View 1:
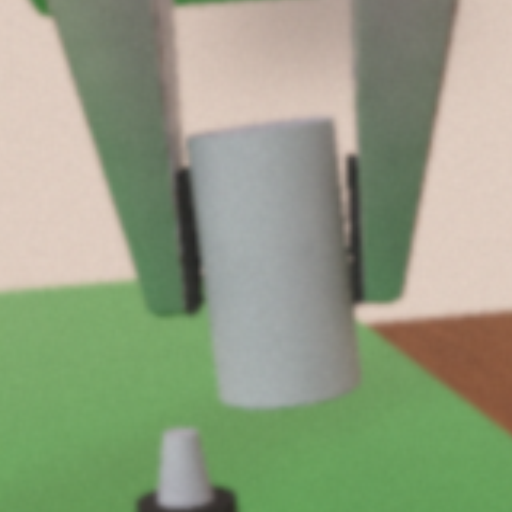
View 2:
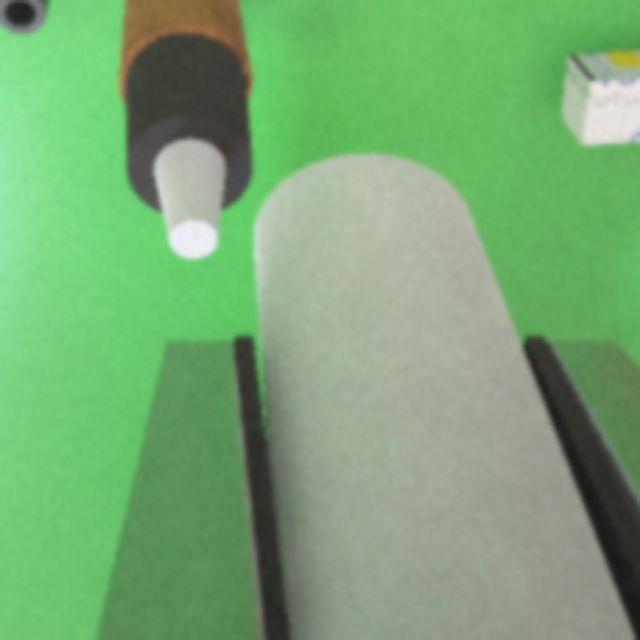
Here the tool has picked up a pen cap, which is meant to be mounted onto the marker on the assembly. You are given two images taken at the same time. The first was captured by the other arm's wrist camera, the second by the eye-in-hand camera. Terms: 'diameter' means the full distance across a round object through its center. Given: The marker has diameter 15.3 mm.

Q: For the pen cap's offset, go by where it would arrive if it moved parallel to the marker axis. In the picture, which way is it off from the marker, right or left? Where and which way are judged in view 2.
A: right

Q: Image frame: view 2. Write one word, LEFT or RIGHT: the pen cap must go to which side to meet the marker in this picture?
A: LEFT

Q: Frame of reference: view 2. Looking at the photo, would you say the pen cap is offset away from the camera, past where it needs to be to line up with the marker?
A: No

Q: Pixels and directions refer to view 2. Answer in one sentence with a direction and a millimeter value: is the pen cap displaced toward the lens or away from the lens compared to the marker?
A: It is displaced 2 mm toward the lens.

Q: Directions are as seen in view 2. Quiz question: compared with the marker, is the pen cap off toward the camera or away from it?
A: Toward it

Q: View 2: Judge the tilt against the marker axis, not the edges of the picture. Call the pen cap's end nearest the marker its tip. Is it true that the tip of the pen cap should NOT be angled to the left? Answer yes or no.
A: no

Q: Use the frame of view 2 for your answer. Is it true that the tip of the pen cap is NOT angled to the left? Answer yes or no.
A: yes
